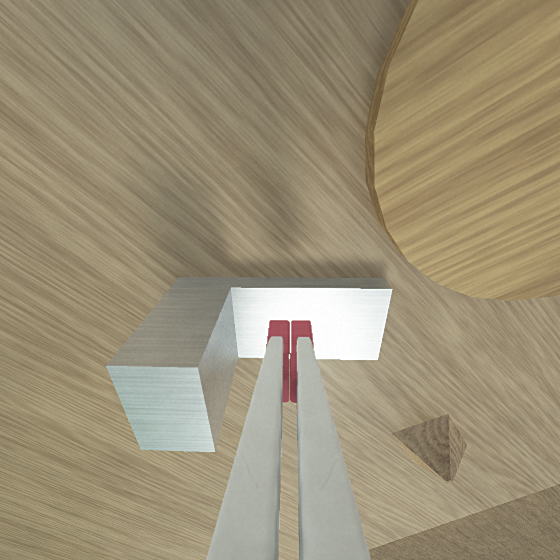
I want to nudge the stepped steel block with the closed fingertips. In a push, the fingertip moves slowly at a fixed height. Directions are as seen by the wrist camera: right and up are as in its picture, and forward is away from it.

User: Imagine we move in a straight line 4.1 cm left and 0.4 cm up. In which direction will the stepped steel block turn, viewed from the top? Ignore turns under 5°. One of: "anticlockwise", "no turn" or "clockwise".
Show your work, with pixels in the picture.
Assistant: The push goes from (290, 330) to (194, 321).
In the picture, it goes mostly left.
The center of mass is at (234, 340). Projected to the push's height, it's at (230, 353).
The push's line passes above the center of mass.
Pushing left, above the center of mass, turns it counterclockwise.
Answer: anticlockwise

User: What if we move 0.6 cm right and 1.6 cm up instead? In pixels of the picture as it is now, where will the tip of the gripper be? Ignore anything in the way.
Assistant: (303, 293)

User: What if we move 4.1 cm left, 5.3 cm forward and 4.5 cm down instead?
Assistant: (222, 385)

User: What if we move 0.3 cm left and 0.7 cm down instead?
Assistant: (283, 345)
